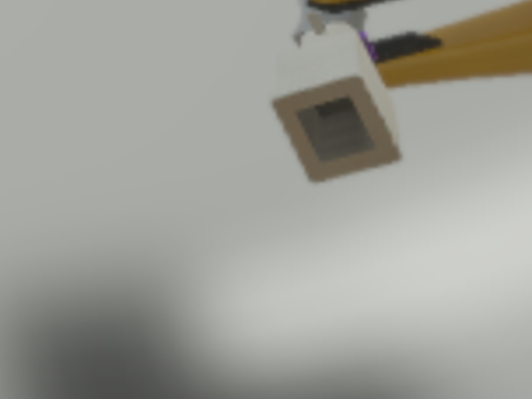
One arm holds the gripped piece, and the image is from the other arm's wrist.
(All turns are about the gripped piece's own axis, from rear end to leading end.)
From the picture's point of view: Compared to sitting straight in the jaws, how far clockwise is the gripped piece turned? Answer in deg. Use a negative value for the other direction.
-23.2
